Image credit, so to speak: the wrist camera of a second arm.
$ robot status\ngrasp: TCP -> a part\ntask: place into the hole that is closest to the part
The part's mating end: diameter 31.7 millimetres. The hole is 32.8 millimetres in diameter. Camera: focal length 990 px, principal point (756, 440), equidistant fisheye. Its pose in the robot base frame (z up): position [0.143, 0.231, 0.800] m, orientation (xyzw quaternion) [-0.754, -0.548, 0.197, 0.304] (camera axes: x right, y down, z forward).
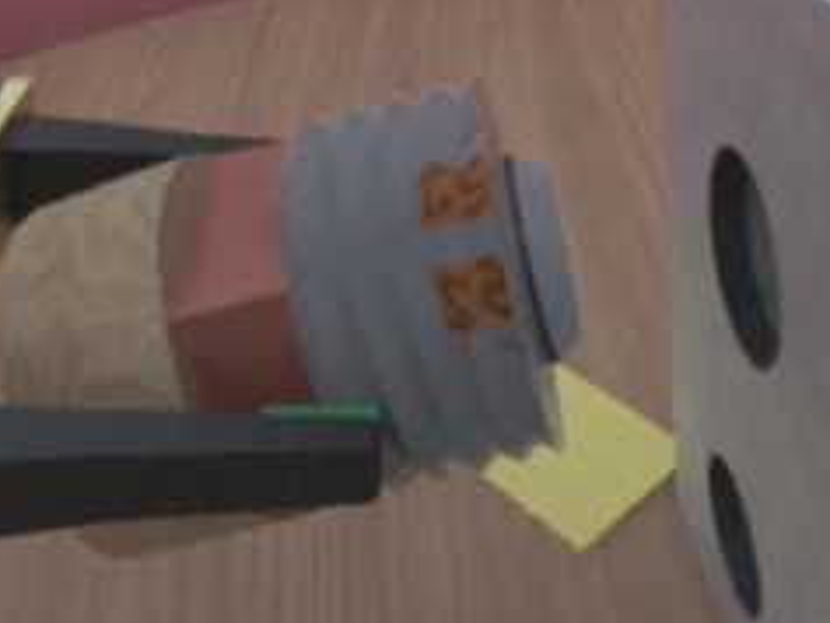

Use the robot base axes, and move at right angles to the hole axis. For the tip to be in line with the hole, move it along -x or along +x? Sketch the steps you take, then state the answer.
Move down in the image ≈ 5.8 mm, along [0.61, 0.00, -0.79]
Move farther from the camera ≈ -3.4 mm, along [-0.79, 0.00, -0.61]
x: 5.8 × 0.61 + -3.4 × -0.79 = 6.2 mm
Final answer: +x
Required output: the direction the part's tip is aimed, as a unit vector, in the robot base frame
[0.07, 0.99, 0.10]
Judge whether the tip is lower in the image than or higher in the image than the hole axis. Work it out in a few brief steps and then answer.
Tip at (564, 251), hole at (741, 259)
Gap along the axis ≈ 25.5 mm
Pushed straight in, it lands at (729, 222)
Its miss has a component of 38.3 px up in the image
Scale that way ≈ 6.57 px/mm
Offset = 38.3 / 6.57 = 5.8 mm
Final answer: Higher
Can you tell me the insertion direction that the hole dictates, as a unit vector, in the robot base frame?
[0.00, 1.00, 0.00]
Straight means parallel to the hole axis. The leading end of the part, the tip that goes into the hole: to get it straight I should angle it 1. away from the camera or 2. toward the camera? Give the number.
1
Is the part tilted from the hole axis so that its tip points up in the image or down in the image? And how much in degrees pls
2° up
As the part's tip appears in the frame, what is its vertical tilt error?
Tip tilted up
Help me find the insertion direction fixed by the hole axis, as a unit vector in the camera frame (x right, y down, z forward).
[0.95, -0.21, 0.24]
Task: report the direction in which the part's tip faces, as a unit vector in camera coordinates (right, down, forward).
[0.97, -0.23, 0.12]
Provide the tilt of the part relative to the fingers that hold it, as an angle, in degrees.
20
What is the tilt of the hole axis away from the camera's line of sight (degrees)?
75
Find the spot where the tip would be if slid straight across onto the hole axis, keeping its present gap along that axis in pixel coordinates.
(574, 290)
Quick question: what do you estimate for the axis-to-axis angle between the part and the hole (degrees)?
7
